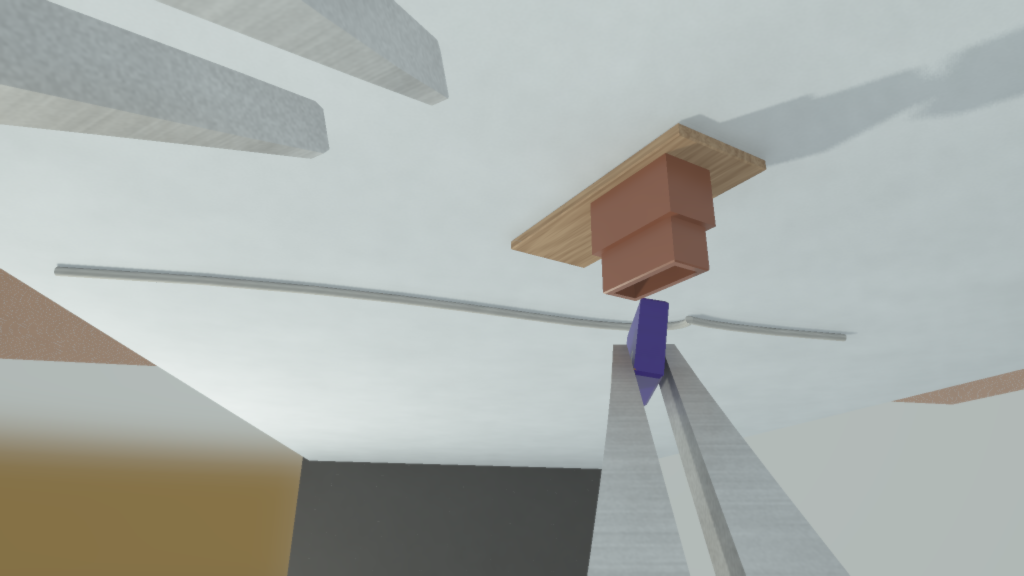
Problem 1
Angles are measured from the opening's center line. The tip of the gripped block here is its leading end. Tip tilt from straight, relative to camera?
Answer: 9° away from the camera.
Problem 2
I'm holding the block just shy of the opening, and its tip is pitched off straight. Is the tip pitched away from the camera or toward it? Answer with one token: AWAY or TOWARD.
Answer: AWAY
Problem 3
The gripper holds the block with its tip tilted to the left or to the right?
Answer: The tip is tilted to the right.
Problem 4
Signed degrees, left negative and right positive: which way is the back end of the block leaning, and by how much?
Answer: -8°
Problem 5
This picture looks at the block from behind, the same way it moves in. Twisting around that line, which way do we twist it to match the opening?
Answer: Clockwise.
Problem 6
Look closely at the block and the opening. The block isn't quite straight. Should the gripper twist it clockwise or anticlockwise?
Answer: clockwise
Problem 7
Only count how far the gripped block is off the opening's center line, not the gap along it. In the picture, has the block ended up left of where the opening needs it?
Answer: Yes
